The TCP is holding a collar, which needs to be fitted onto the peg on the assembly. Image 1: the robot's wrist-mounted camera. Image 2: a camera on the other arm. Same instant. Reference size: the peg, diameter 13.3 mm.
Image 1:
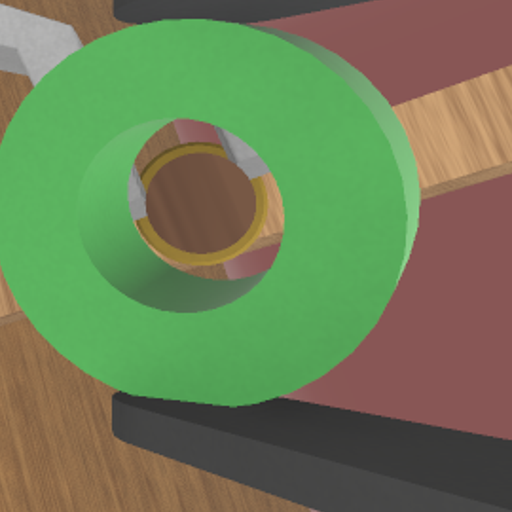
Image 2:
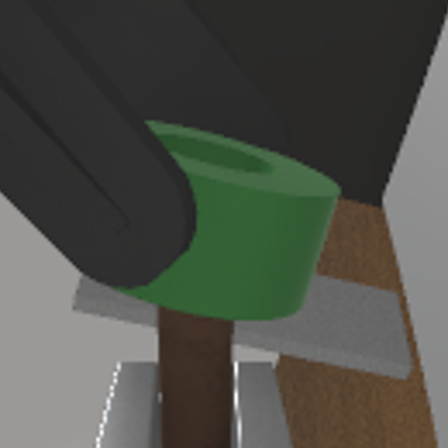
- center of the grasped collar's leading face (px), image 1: (215, 195)
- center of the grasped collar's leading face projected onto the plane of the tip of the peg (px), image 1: (214, 195)
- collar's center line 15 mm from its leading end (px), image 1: (186, 210)
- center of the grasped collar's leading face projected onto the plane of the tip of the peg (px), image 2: (183, 296)
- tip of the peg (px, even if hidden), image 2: (195, 296)
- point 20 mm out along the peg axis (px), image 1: (200, 202)
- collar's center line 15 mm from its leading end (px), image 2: (205, 182)
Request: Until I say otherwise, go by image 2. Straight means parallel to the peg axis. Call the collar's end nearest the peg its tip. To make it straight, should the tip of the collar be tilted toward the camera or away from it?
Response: The tip should be tilted 1.6° away from the camera.
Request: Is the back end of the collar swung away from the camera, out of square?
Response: Yes
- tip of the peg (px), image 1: (199, 203)
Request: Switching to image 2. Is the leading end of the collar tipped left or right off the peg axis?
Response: left
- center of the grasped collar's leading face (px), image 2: (183, 266)
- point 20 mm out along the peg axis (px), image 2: (194, 182)
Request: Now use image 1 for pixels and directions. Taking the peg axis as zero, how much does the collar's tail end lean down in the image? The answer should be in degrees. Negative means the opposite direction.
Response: +6.9
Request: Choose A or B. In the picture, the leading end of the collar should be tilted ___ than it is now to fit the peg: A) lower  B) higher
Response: A
